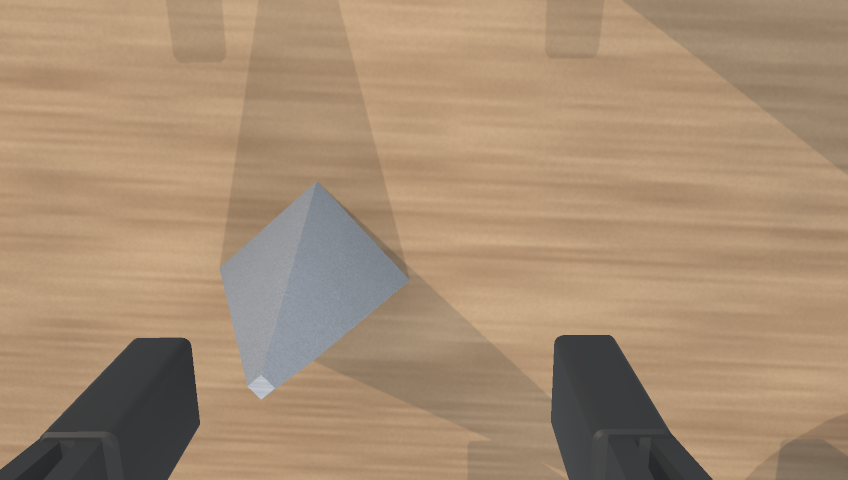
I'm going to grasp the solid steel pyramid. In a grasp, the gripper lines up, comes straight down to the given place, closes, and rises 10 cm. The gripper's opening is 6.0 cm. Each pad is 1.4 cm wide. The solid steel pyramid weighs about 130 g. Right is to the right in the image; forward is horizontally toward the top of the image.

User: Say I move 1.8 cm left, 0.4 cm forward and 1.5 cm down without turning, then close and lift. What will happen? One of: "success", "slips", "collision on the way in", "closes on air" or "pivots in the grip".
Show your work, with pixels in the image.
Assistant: Open fingertips: (123, 324) and (442, 322)
Their height above the table: 2.4 cm
Way in: clear.
The fingers overlap it by 2.8 cm from their tips.
Width at the pads: 2.3 cm
Once gripped, the pads press on it about 20° from head-on.
Weight: about 130 g
Center of mass: (303, 297), 0.1 cm horizontally from the middle of where it's gripped
The pads can hold that.
Answer: success

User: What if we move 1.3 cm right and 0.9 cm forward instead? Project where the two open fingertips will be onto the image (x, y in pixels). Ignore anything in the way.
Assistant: (272, 332) and (634, 329)
